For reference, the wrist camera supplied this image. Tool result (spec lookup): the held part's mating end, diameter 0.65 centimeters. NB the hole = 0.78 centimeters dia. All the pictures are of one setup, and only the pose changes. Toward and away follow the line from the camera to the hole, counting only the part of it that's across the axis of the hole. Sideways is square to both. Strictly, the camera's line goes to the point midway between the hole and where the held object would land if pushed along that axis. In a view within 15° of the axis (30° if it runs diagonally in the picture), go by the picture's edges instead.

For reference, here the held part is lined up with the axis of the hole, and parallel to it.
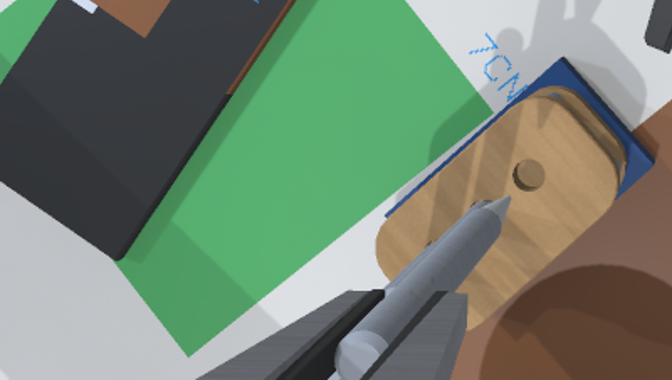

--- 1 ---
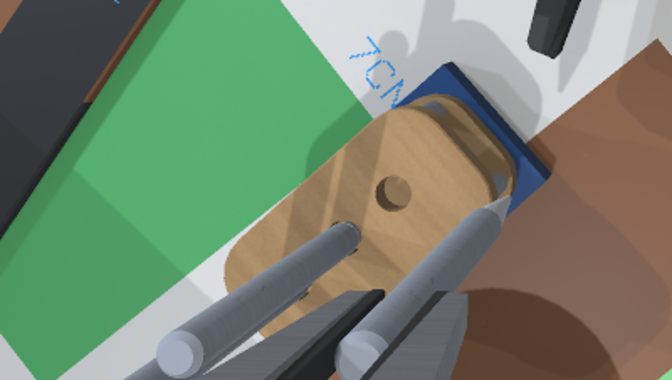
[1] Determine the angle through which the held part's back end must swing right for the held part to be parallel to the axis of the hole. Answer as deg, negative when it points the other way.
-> 0

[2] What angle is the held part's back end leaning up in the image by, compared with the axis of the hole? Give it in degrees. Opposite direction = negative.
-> 0

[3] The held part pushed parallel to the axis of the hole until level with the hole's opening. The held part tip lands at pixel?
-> (510, 195)

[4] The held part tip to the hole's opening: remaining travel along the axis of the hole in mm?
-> 2 mm

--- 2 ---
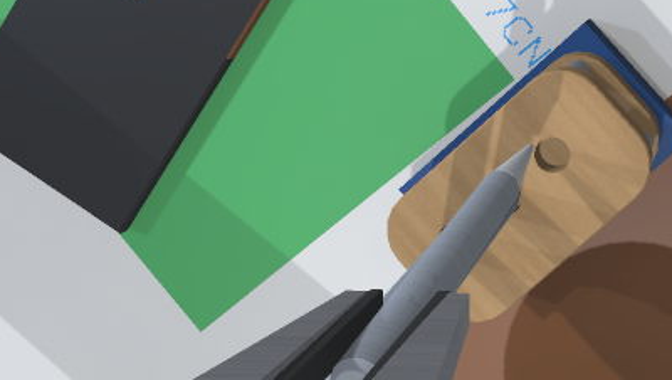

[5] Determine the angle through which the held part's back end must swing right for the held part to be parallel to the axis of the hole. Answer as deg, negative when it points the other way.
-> 2

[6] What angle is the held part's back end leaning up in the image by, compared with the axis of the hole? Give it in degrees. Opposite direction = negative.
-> -6

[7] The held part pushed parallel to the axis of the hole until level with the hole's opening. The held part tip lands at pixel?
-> (534, 141)

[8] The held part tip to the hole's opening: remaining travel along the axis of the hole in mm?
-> 4 mm

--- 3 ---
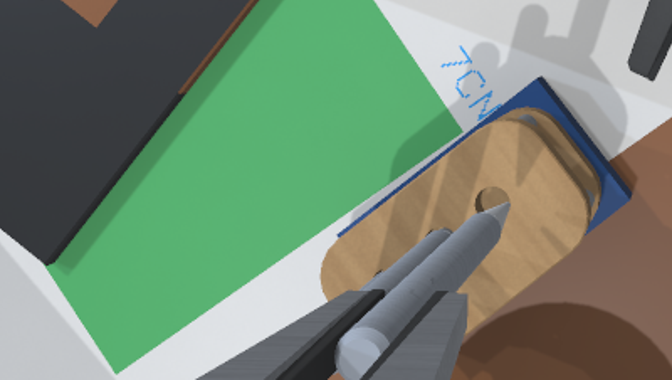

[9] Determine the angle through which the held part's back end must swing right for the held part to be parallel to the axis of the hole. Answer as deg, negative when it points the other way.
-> 0

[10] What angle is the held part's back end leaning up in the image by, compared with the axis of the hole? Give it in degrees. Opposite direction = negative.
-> 0

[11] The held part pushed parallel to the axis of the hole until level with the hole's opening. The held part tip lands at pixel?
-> (513, 198)

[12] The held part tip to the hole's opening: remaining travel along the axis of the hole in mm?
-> 6 mm

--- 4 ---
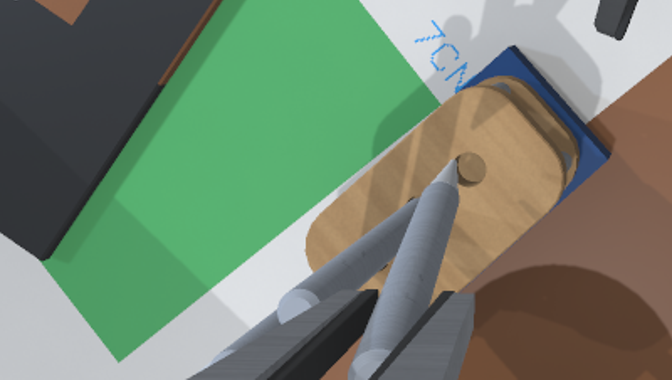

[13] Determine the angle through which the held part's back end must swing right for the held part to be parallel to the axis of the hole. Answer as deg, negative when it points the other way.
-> -10

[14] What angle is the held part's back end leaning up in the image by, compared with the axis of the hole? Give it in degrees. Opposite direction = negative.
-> -7

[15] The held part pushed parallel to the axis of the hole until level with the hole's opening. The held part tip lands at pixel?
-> (467, 152)

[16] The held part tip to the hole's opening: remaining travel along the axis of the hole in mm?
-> 11 mm

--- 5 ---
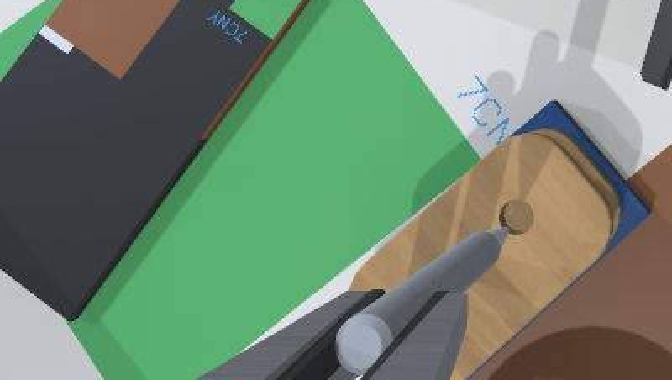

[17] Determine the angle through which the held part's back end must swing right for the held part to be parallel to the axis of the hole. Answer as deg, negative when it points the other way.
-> 0

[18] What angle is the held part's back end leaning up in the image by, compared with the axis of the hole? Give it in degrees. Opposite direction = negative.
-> -1

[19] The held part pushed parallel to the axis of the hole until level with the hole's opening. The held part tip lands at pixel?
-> (516, 223)

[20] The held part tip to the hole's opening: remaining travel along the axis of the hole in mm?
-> Hard to tell from nearly end-on: about 0 to 15 mm. A look from the side would help.

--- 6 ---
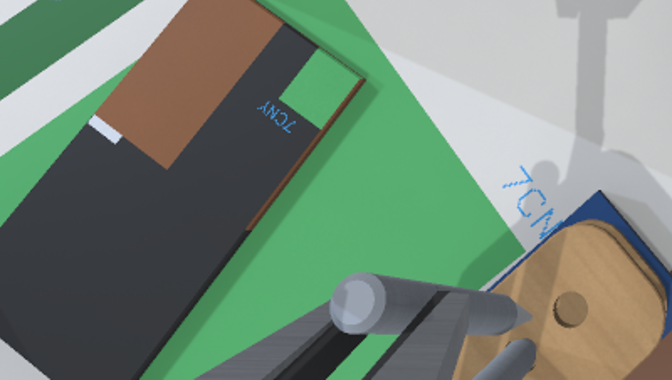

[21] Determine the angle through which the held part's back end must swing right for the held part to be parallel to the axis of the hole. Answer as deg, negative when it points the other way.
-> 6

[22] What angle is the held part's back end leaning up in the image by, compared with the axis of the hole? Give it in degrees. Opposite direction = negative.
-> 10

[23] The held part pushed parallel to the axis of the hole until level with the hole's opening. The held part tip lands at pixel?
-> (542, 305)

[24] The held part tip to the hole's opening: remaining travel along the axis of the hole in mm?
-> Hard to tell from nearly end-on: about 0 to 21 mm. A look from the side would help.

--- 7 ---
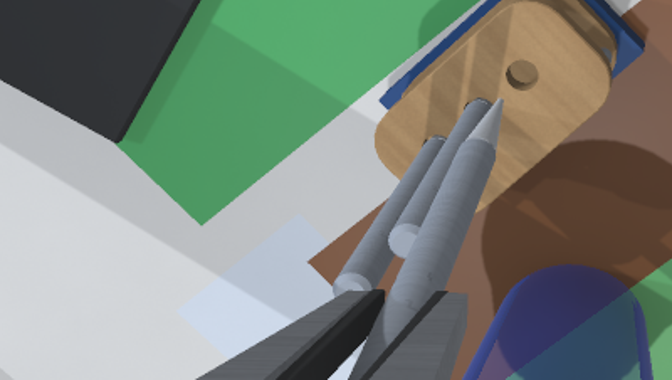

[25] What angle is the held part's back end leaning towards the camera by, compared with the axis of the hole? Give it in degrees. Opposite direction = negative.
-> -6

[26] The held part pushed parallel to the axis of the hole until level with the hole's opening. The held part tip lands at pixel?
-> (522, 58)

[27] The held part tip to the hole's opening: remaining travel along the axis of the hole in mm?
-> 27 mm
